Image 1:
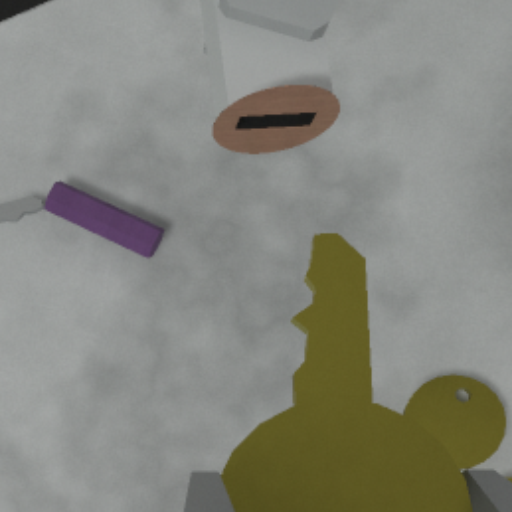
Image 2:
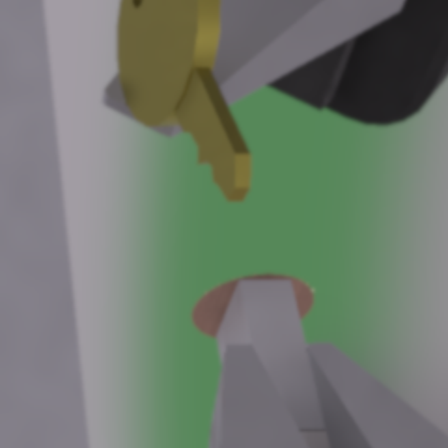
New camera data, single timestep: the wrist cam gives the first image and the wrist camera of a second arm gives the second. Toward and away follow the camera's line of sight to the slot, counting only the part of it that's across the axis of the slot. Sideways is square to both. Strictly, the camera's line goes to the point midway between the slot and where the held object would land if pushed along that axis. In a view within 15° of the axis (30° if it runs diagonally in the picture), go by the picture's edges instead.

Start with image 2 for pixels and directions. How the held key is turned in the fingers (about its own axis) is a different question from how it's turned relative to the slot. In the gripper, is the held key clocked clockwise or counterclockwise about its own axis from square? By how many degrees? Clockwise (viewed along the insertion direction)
9 deg counterclockwise
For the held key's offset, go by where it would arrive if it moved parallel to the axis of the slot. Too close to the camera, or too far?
Too close.
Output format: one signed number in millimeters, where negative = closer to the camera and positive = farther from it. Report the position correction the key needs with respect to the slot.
3.2
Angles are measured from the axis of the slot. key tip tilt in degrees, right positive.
9
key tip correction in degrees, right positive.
-9
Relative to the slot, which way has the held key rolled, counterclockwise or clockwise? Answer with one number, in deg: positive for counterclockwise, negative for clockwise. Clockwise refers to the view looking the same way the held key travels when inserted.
9
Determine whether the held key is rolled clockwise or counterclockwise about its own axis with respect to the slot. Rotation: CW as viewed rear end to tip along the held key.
Counterclockwise
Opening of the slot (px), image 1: (275, 120)
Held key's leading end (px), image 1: (324, 236)
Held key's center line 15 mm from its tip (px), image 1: (331, 373)
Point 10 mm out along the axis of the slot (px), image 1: (287, 201)
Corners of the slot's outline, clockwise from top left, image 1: (240, 116), (316, 111), (309, 125), (234, 129)
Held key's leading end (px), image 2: (239, 194)
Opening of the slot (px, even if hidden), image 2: (252, 308)
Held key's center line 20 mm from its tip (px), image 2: (188, 83)
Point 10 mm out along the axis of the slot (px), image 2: (238, 240)
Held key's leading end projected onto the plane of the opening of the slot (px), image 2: (259, 292)
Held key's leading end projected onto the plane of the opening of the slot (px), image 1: (306, 118)
